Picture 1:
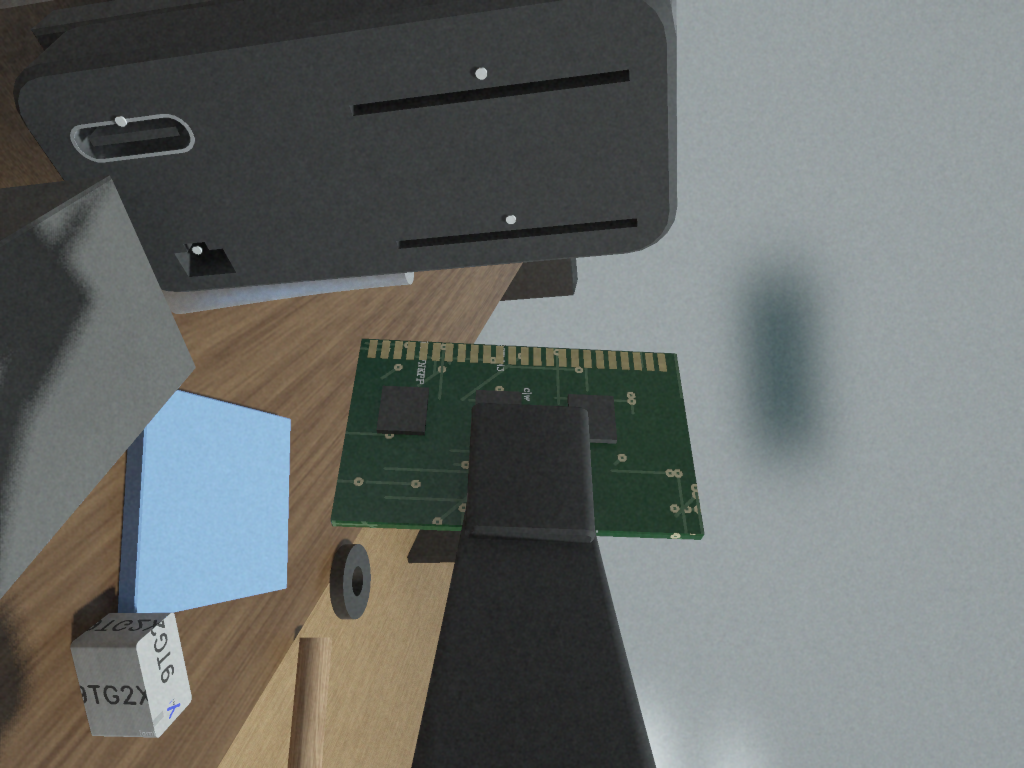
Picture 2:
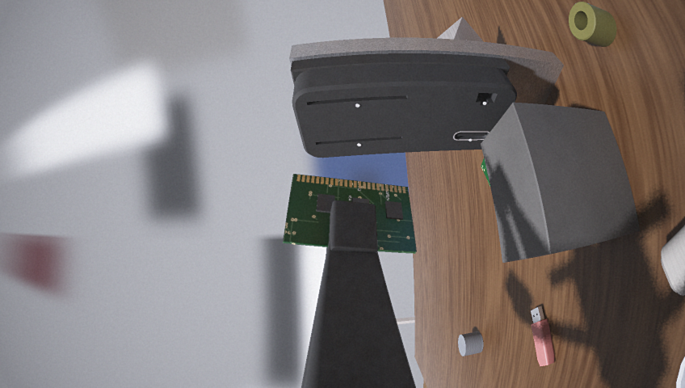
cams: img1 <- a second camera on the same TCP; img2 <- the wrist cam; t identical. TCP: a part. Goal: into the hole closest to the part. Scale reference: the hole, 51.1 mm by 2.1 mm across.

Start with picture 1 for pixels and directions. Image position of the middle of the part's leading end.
[520, 348]
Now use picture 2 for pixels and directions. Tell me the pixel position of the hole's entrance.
[357, 99]
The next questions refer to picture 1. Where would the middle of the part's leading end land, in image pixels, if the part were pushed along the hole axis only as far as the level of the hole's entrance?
[534, 195]
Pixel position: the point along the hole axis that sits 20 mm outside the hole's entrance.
[506, 297]
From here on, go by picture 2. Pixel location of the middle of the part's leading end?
[351, 181]
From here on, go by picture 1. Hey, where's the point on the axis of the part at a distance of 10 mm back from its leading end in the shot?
[519, 398]
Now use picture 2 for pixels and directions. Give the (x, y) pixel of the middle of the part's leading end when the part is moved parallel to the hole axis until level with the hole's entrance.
[347, 113]
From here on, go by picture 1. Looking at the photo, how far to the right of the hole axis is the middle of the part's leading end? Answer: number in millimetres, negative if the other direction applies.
3.3
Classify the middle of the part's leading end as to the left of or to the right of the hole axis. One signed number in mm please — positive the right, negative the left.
3.3
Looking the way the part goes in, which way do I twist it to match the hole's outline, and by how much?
Counterclockwise, 13°
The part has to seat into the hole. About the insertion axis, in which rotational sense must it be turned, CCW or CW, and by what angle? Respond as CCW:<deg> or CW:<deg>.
CCW:13
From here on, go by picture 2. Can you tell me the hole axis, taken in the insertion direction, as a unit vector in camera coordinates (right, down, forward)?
[-0.04, -0.85, 0.52]
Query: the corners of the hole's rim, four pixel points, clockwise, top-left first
[306, 102], [407, 95], [406, 98], [307, 105]
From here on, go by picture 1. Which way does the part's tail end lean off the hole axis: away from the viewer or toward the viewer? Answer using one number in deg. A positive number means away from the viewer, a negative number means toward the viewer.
5
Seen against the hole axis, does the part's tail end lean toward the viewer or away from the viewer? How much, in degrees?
5° away
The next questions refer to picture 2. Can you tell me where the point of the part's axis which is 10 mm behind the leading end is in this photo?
[351, 199]
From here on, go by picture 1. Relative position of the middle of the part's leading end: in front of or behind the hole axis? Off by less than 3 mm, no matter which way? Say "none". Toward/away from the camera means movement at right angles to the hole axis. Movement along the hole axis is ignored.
In front
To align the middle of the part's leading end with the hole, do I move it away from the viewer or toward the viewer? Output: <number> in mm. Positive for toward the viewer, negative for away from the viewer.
-10.0
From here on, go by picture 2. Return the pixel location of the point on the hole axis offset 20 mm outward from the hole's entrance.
[360, 127]
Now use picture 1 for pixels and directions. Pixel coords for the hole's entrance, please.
[514, 234]
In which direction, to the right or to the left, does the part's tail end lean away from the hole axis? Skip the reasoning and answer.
Right
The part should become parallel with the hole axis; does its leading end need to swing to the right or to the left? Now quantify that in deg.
4° right
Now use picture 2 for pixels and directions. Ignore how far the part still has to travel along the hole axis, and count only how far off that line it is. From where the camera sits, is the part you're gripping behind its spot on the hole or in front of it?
Behind
